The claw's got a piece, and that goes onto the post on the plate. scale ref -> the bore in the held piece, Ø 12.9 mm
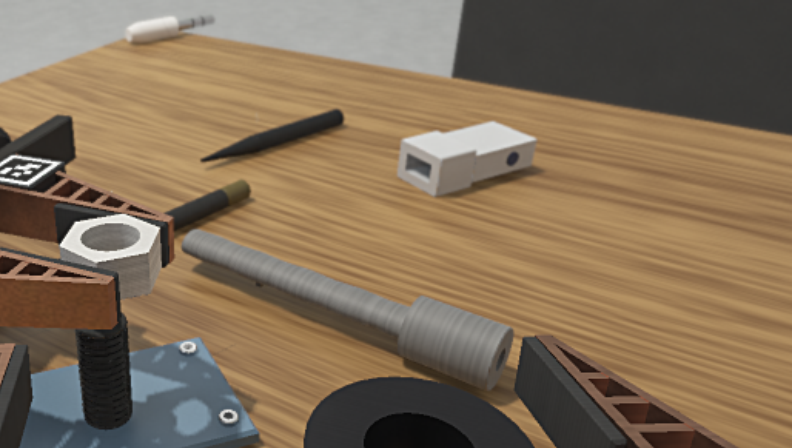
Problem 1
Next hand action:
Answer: Shift the piece 3.5 mm left and 2.7 mm toward the camera. Then guide it straight on.
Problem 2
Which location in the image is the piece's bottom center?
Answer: (113, 277)
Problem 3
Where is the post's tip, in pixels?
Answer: (100, 320)
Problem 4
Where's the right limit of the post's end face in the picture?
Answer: (126, 318)
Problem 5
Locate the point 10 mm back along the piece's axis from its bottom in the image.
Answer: (110, 237)
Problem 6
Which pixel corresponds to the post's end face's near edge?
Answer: (101, 335)
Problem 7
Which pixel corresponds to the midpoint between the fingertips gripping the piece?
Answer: (144, 270)
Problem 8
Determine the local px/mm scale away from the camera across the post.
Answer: 2.6
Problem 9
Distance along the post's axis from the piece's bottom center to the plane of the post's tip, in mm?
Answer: 9.2 mm
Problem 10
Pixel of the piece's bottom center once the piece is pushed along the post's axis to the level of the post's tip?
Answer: (115, 312)
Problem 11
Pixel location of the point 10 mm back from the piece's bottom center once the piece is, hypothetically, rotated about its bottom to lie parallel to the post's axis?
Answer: (110, 237)
